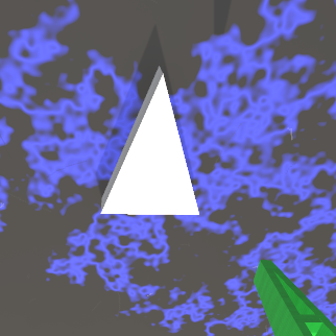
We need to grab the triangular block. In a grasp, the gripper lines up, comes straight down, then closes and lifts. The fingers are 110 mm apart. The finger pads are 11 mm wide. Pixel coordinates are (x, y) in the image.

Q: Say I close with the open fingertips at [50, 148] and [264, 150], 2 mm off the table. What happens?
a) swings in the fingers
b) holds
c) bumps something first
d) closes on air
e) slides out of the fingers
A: b
